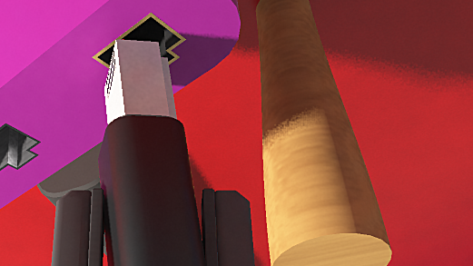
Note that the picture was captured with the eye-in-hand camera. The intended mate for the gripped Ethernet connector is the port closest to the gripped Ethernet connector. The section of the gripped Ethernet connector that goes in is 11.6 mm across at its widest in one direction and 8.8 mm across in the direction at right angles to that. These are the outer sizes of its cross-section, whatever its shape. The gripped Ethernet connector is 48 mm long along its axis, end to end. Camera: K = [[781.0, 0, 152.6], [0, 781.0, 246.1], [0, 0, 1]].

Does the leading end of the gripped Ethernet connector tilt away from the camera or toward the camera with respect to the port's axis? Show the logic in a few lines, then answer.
If it were straight, the gripped Ethernet connector would be seen about 47° from end-on
It's seen about 49° from end-on
Its rear end leans 49 - 47 = 2° away from the camera, so its leading end points toward the camera
Final answer: toward
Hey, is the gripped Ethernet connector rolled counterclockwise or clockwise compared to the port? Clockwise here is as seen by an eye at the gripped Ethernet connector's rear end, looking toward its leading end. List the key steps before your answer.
Across its leading end, its midline runs from [103, 63] to [157, 66]
Matched to the port, that would run from [110, 52] to [149, 76]
So it's rolled about 35° counterclockwise
Final answer: counterclockwise
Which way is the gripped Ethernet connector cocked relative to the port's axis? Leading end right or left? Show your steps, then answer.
Leading end at [130, 65]
30 mm back along its center line: [150, 228]
If it were straight, that would be at [138, 226]
The difference has a component of 11.9 px right
At about 7.13 px/mm, that's 11.9 / 7.13 = 1.7 mm
Its rear end leans asin(1.7 / 30) = 3° that way, so its leading end points left
Final answer: left
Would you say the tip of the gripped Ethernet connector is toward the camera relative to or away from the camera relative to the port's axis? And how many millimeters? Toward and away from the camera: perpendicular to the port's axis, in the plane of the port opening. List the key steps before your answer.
Leading end at [130, 65], port at [138, 48]
Gap along the axis ≈ 2.1 mm
Pushed straight in, it lands at [129, 55]
Its miss has a component of 6.9 px away from the camera
Scale that way ≈ 4.5 px/mm
Offset = 6.9 / 4.5 = 1.5 mm
Final answer: away, 1.5 mm
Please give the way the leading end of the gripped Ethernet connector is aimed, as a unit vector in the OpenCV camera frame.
[-0.11, -0.88, 0.47]
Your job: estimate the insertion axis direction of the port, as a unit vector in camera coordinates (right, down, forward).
[-0.05, -0.86, 0.50]
